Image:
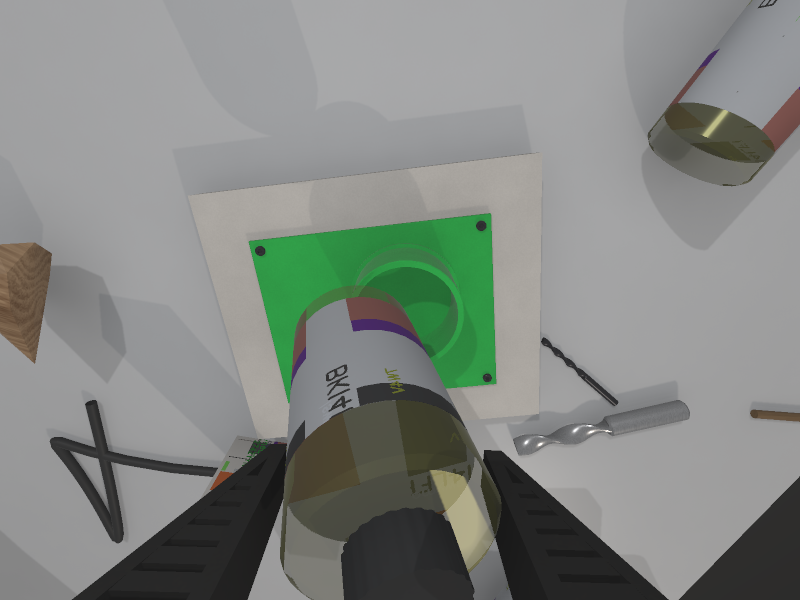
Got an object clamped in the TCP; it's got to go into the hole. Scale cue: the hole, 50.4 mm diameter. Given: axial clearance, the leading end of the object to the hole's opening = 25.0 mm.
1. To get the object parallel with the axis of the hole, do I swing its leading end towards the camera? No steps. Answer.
No
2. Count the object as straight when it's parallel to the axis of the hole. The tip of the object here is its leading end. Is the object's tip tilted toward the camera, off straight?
Yes.
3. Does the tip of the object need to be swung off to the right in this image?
Yes.
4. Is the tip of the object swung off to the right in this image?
No.
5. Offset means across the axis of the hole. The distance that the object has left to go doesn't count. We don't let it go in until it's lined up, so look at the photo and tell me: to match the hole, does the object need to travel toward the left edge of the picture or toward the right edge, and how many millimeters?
Toward the right edge, 22 mm
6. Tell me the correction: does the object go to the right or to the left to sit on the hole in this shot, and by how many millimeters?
To the right, 22 millimeters
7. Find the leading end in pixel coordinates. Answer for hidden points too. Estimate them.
[353, 337]
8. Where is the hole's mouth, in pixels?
[406, 317]
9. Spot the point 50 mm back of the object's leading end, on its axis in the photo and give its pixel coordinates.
[370, 417]
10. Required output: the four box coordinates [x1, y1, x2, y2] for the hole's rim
[354, 267, 458, 363]
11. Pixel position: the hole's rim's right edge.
[457, 322]
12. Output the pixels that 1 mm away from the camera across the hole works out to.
1.9
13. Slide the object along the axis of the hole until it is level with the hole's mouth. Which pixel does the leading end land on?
[359, 314]
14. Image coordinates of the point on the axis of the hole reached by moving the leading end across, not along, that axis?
[407, 340]
